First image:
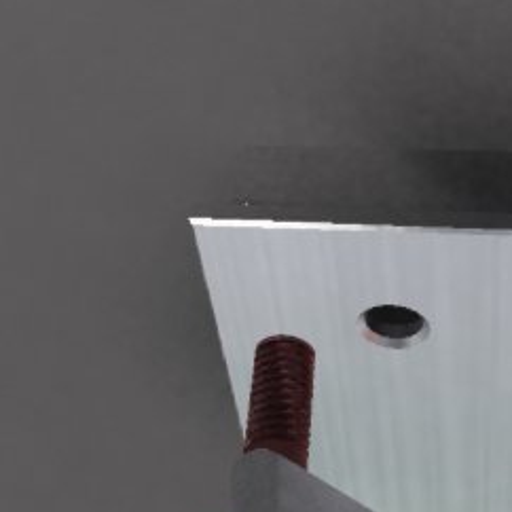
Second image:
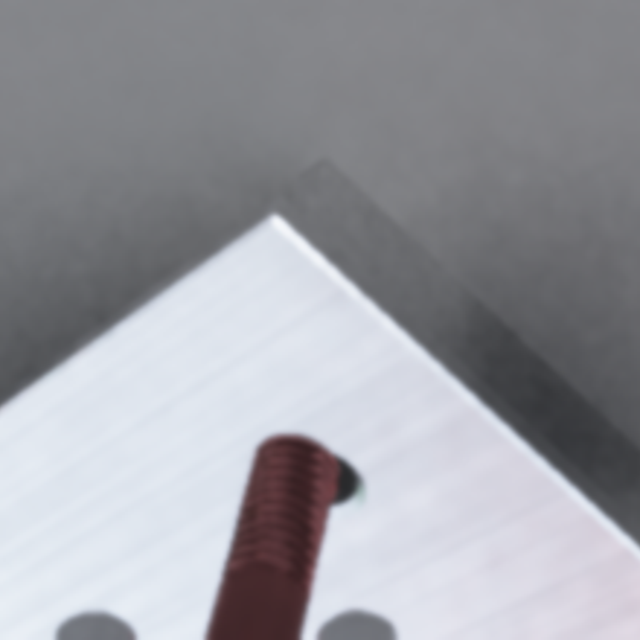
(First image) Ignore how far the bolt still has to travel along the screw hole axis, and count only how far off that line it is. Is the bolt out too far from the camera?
No

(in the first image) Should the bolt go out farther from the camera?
Yes

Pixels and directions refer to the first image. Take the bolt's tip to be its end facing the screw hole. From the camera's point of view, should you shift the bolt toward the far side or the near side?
The far side

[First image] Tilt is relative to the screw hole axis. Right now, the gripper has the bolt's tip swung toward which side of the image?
Left

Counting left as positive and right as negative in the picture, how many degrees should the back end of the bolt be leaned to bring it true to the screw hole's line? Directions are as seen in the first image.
3°

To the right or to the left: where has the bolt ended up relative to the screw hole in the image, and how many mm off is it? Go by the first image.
To the left, 10.6 mm

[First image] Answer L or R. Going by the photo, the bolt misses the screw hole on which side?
L

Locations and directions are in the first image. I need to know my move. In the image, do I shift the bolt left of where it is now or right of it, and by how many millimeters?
Right of it, 10.6 mm
